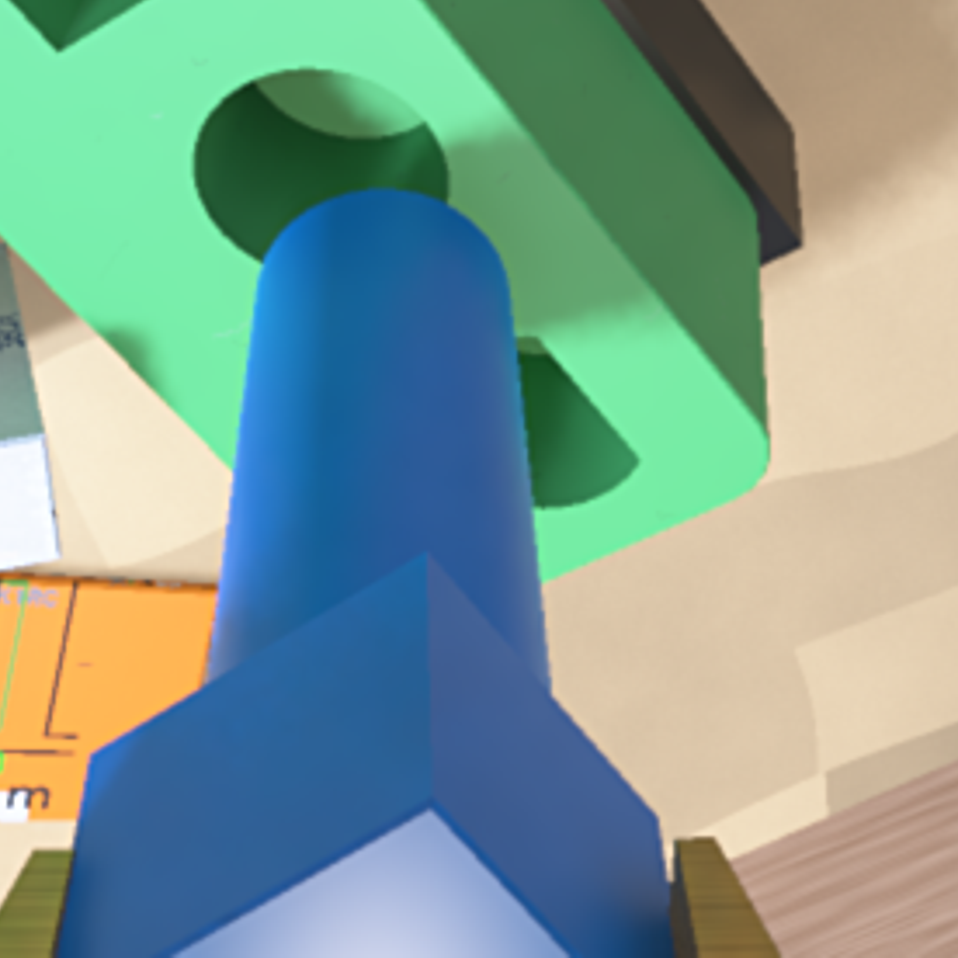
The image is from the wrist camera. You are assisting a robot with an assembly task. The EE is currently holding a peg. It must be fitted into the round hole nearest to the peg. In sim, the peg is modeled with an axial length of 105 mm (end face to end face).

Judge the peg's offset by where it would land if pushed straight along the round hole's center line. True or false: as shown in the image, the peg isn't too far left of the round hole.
True
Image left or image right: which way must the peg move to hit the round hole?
Image left
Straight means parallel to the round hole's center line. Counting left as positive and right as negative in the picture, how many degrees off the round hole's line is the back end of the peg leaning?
-4°
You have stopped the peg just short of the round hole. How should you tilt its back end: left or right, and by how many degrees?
Left, 4°
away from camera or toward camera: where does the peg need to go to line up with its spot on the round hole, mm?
toward camera, 9 mm
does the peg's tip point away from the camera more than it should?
yes
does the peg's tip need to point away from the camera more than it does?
no
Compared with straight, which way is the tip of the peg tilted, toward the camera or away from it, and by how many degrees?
Away from the camera, 10°
